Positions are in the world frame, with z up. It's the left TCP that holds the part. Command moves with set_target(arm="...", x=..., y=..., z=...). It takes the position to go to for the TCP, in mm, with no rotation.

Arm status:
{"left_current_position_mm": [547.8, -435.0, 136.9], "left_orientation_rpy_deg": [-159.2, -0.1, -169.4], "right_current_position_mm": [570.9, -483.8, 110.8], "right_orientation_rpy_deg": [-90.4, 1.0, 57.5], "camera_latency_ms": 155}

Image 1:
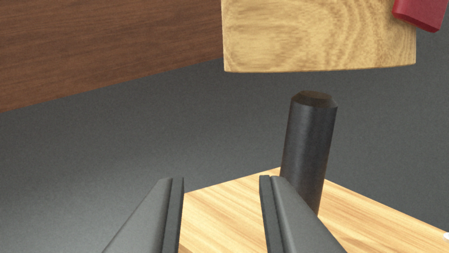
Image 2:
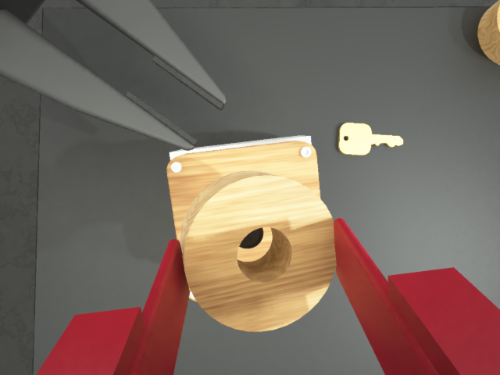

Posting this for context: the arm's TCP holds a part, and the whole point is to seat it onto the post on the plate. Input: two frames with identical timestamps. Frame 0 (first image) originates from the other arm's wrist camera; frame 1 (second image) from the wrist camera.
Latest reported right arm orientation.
[-90.4, 1.0, 57.5]

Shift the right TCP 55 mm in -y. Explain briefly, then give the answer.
Now at [570.9, -483.8, 110.8]
Move by [0.0, -55.0, 0.0]
x: 570.9 + 0.0 = 570.9
y: -483.8 - 55.0 = -538.8
z: 110.8 + 0.0 = 110.8
Final answer: set_target(arm="right", x=570.9, y=-538.8, z=110.8)
